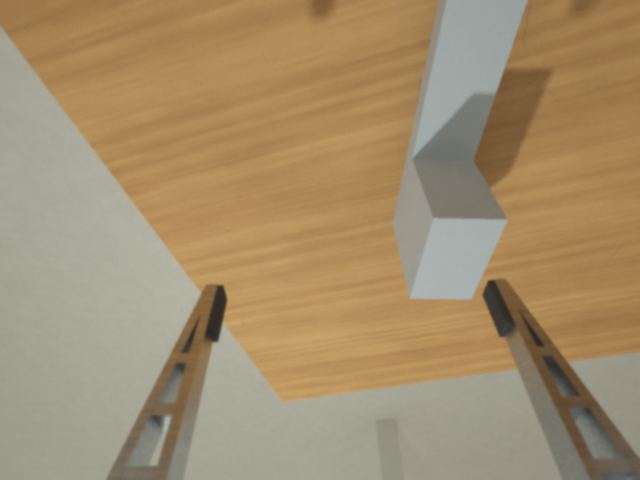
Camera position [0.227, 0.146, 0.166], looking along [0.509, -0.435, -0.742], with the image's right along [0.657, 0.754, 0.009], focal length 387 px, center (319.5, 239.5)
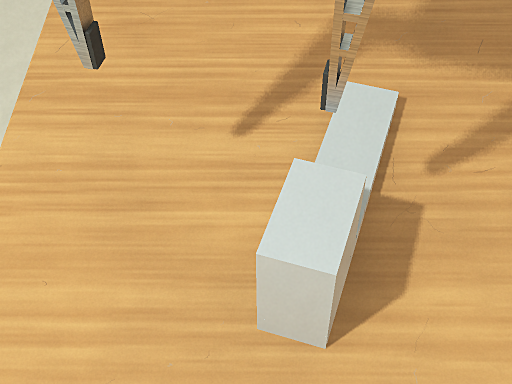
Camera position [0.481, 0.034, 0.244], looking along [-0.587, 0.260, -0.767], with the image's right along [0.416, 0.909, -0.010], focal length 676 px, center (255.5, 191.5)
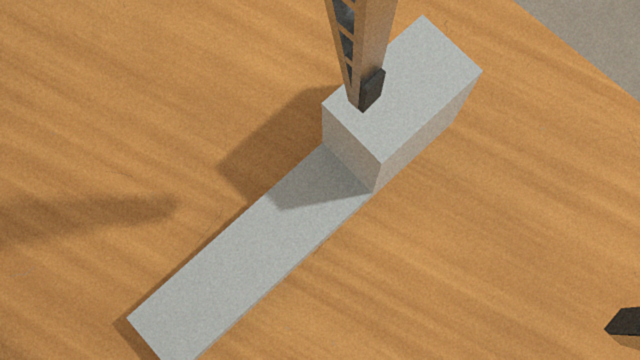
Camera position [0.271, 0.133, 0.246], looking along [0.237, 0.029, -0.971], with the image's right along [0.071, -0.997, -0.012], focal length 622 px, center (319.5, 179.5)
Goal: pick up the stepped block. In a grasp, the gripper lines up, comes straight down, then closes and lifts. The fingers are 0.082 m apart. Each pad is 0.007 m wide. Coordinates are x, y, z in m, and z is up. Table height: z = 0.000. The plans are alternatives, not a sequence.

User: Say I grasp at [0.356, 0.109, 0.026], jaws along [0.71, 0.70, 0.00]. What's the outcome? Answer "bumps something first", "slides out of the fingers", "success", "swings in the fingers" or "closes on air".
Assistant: success

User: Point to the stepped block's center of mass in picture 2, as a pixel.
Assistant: [322, 223]

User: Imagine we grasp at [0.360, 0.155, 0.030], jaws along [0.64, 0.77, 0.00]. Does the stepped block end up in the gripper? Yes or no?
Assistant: No

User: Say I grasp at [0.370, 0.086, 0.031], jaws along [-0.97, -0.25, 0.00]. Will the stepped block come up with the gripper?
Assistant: No.

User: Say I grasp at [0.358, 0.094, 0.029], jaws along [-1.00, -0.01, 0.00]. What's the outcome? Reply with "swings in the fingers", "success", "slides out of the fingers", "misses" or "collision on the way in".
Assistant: slides out of the fingers

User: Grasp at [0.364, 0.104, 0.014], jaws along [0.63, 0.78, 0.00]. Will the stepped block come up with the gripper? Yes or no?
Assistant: Yes
